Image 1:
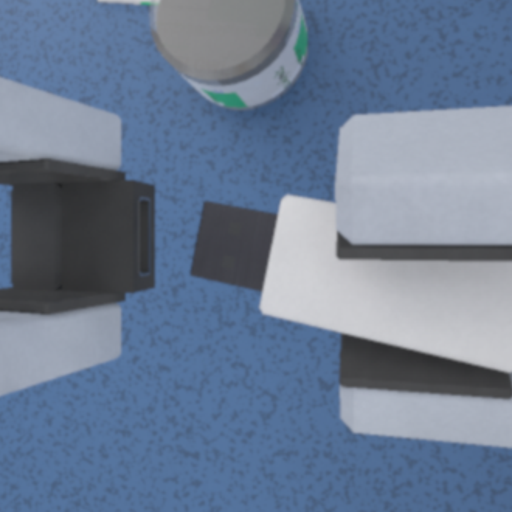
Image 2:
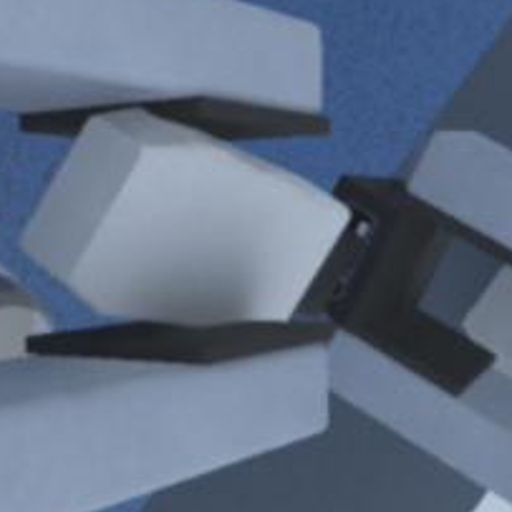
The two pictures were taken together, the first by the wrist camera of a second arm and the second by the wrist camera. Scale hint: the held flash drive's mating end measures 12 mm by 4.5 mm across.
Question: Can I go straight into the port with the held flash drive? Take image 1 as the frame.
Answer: Not yet. Tilt the held flash drive's rear end 11.2° up in the image, pivoting on its tip. Move the held flash drive 4.9 mm farther from the camera. Then guide it straight in.

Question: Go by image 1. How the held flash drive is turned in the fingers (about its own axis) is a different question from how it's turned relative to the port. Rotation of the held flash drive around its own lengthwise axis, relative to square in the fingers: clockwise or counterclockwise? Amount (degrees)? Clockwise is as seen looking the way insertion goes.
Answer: 31.8° clockwise

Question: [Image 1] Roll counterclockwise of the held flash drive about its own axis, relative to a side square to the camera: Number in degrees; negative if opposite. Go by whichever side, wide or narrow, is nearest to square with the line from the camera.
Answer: +2.1
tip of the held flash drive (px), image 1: [199, 238]
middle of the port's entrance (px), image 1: [144, 236]
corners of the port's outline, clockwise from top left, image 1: [139, 198], [149, 200], [149, 272], [139, 274]
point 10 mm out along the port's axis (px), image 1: [201, 236]
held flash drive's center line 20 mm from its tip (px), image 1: [327, 264]
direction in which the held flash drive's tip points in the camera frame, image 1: [-0.92, -0.19, 0.33]
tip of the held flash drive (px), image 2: [329, 269]
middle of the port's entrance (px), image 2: [342, 250]
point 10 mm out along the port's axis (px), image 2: [305, 252]
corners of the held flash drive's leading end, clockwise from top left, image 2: [340, 221], [367, 239], [318, 317], [293, 299]
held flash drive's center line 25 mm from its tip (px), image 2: [234, 242]
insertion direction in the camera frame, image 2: [0.48, -0.03, 0.87]
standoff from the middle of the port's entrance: 11.0 mm
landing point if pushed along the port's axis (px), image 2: [369, 266]
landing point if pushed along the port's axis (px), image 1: [135, 238]

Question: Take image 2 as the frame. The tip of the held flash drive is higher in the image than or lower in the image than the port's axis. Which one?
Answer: lower
